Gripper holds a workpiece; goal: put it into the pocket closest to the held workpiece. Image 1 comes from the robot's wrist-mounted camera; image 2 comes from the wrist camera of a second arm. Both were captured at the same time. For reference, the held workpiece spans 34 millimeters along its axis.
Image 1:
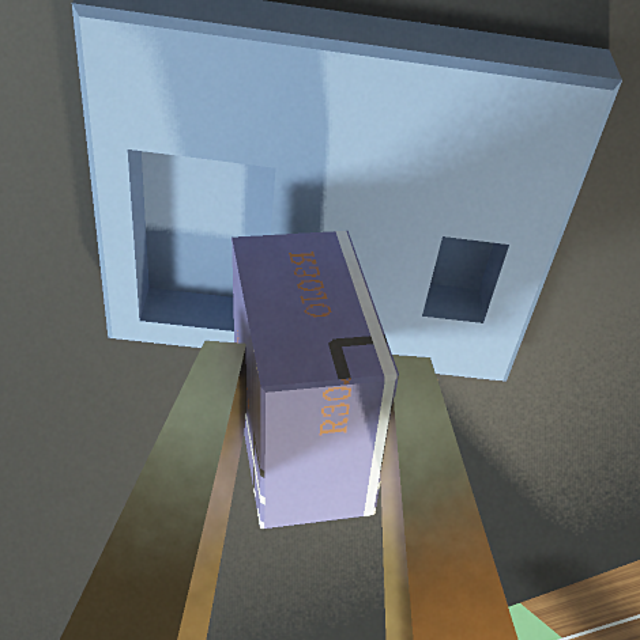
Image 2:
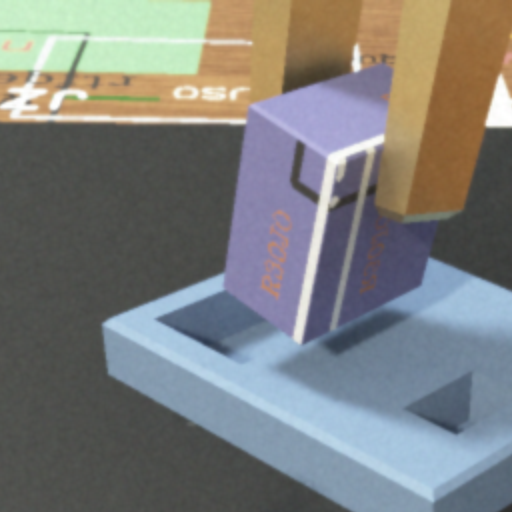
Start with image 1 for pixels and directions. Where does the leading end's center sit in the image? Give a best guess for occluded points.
(287, 308)
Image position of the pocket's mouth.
(201, 250)
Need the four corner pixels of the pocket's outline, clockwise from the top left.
(127, 149), (275, 168), (263, 334), (139, 320)
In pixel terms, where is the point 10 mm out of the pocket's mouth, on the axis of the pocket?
(193, 286)
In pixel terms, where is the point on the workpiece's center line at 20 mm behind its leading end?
(307, 390)
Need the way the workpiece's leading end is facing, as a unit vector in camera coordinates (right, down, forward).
[-0.21, -0.72, 0.66]
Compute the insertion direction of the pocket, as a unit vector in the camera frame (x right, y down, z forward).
[0.02, -0.73, 0.68]
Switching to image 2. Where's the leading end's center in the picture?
(324, 289)
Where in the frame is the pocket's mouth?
(271, 308)
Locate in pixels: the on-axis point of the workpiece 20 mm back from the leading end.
(345, 188)
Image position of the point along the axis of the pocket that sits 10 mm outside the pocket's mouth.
(270, 258)
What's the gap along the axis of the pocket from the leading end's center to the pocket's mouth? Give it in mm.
10.3 mm
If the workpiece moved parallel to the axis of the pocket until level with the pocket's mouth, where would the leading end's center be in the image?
(324, 342)
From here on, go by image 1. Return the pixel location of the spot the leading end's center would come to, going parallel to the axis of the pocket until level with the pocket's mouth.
(291, 271)
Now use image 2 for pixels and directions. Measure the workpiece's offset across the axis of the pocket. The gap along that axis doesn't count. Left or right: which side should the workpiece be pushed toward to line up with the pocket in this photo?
left
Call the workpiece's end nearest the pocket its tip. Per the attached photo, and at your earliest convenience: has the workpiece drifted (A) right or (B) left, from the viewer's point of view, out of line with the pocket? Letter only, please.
A
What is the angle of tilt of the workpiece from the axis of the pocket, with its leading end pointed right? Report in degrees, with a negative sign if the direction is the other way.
-10
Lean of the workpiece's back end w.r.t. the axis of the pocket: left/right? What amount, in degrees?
10 degrees right
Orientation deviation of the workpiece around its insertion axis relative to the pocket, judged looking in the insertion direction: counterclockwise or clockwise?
counterclockwise
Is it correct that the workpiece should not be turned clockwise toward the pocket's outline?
No
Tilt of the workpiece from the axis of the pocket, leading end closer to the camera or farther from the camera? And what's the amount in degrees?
9 degrees farther
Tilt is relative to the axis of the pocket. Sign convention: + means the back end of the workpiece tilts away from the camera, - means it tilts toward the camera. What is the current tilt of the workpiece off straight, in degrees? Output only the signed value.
-9
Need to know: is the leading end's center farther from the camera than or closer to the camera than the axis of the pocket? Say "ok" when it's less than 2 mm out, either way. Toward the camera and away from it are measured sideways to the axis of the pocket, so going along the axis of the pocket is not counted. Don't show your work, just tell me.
closer
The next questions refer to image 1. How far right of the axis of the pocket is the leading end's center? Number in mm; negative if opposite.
16.2
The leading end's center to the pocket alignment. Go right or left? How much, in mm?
16.2 mm left
